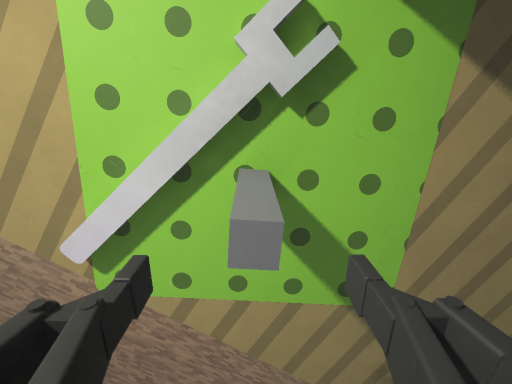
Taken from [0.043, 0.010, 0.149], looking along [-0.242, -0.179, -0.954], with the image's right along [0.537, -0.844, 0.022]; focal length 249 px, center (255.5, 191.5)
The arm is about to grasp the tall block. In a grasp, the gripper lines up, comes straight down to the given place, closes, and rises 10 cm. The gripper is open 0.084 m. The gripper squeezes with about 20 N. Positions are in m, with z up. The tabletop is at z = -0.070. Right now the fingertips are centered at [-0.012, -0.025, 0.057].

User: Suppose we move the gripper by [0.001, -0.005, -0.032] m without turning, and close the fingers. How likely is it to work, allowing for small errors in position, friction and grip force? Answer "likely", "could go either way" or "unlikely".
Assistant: likely
